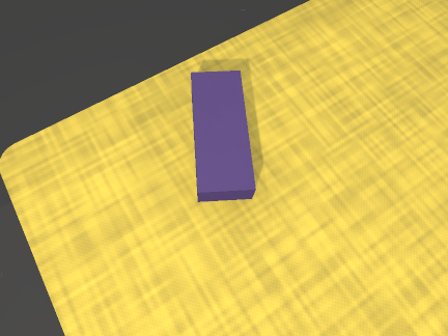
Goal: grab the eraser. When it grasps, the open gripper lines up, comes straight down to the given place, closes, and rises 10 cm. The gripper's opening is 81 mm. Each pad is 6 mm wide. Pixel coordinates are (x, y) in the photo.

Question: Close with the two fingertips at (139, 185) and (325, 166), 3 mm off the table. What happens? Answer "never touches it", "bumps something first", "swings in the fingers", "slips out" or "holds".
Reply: holds
